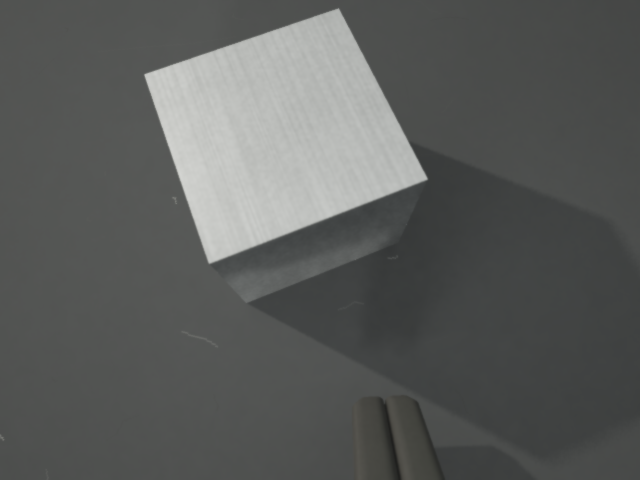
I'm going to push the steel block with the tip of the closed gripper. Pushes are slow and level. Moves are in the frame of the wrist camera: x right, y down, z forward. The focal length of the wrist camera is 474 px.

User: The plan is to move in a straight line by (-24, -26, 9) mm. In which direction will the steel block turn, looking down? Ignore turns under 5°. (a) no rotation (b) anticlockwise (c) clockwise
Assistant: c

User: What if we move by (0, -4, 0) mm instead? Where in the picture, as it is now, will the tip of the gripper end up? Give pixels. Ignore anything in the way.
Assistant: (384, 383)

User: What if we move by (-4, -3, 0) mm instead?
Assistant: (360, 390)
